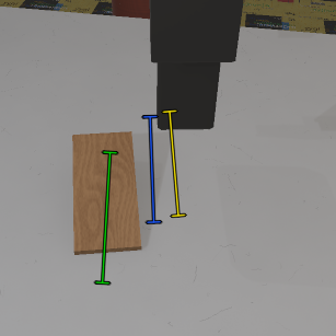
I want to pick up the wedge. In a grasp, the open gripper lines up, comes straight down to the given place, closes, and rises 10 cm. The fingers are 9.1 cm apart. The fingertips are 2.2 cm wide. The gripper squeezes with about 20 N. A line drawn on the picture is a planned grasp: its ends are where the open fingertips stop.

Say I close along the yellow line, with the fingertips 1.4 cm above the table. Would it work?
No
